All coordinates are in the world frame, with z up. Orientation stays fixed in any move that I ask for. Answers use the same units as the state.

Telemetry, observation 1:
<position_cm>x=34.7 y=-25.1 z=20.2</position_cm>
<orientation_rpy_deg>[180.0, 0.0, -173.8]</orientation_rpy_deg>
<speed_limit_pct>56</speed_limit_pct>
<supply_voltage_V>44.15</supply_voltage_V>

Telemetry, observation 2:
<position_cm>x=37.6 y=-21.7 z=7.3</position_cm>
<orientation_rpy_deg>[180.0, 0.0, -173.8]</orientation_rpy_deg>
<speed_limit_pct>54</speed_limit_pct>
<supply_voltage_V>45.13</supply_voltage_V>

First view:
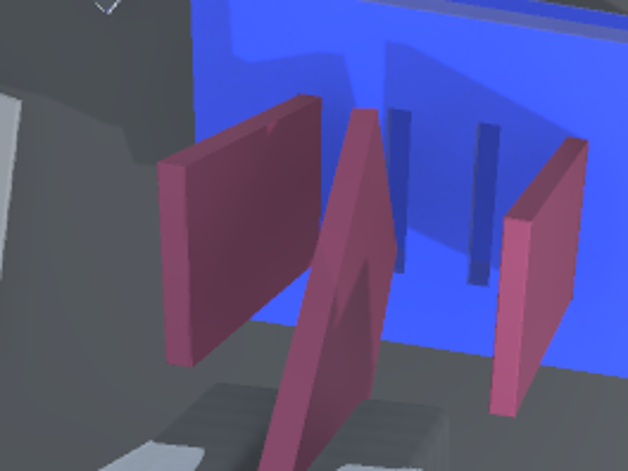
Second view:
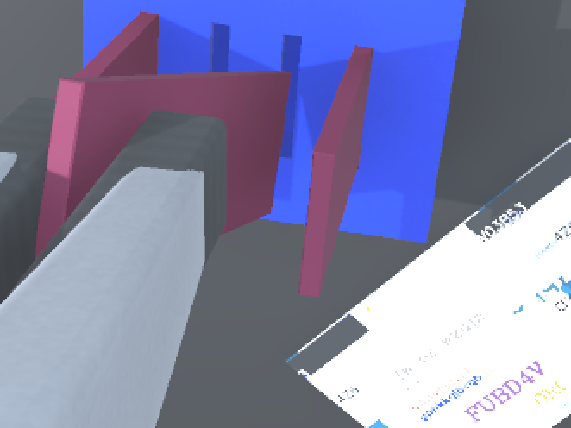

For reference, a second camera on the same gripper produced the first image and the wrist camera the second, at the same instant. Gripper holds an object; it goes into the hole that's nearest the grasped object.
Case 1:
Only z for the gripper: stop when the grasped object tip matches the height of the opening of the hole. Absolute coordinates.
x=37.6 y=-21.7 z=6.5
